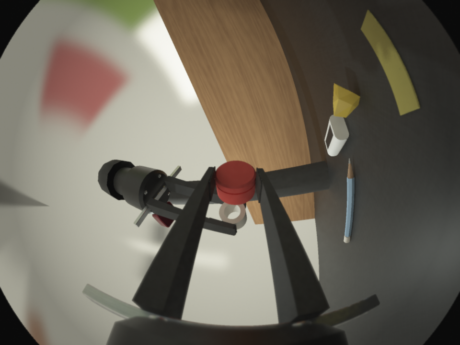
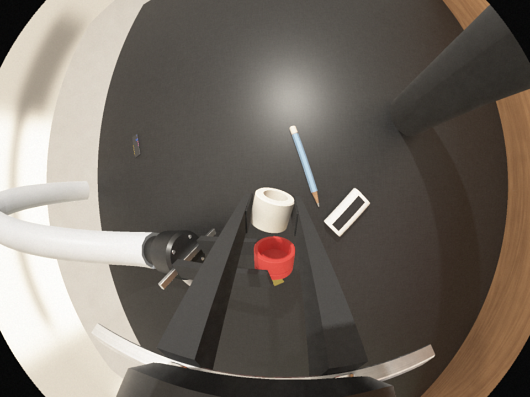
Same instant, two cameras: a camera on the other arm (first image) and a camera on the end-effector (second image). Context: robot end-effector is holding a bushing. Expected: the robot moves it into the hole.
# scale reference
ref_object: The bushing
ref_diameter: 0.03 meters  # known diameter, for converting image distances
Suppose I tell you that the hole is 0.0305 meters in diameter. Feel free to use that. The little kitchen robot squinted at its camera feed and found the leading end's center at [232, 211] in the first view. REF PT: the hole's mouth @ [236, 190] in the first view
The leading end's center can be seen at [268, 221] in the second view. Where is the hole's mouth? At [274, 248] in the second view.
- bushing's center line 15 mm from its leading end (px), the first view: [234, 216]
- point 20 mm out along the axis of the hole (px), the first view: [236, 202]
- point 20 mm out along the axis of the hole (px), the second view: [275, 230]
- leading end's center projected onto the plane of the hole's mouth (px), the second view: [267, 250]
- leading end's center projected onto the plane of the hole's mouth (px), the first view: [230, 193]
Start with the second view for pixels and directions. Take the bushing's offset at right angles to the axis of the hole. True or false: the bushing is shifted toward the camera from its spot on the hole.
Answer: True
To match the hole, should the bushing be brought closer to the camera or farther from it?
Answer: Farther
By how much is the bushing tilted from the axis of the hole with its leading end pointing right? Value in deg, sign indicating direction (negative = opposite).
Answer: -12
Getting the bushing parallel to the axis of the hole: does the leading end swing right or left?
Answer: right
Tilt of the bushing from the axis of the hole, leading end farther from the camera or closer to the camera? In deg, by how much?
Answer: 2 deg closer
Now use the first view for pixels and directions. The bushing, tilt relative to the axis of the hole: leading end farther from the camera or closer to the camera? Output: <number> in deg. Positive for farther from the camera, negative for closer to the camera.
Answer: -10
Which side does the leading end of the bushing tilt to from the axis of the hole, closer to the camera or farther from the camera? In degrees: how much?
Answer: 10 deg closer
